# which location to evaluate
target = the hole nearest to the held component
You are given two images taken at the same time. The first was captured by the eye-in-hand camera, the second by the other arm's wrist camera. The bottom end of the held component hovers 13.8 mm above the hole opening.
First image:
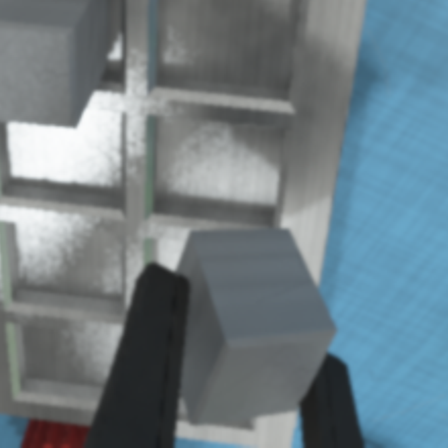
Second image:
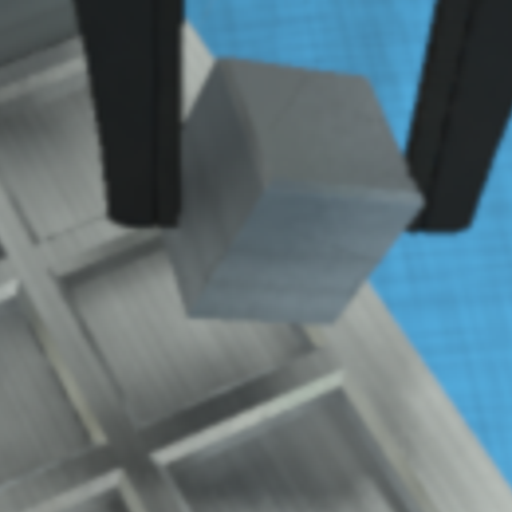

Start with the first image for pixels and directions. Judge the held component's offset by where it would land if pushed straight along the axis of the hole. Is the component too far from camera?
Yes
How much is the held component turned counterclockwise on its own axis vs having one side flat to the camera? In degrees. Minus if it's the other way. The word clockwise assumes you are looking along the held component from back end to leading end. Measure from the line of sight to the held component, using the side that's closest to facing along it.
-31
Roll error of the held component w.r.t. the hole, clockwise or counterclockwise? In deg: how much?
clockwise, 14 degrees
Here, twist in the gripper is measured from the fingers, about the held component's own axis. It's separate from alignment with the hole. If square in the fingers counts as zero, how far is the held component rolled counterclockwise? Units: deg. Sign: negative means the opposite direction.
17
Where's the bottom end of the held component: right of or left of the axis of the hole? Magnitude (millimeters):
right, 3.7 mm
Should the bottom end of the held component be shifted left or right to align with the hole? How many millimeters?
left, 3.7 mm
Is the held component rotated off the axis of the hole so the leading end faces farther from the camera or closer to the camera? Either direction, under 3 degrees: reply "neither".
neither
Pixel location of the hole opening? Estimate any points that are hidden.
(215, 178)
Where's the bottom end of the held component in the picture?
(223, 265)
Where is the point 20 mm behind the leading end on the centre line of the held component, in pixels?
(264, 379)
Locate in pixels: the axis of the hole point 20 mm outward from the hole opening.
(200, 269)
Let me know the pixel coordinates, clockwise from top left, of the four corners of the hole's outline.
(153, 120), (285, 134), (273, 233), (151, 218)
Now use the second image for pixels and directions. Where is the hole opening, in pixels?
(184, 305)
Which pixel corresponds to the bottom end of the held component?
(237, 262)
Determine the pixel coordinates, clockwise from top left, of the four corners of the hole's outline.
(58, 270), (225, 201), (316, 340), (141, 417)
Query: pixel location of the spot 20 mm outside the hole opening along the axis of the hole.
(187, 201)
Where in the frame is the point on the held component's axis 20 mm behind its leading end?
(321, 127)
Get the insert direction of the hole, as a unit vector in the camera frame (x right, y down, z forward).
[0.05, 0.44, 0.90]
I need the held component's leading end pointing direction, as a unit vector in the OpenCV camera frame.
[-0.33, 0.54, 0.78]
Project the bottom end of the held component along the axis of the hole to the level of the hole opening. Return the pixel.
(231, 329)
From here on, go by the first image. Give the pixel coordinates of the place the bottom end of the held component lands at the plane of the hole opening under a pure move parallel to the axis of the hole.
(231, 204)
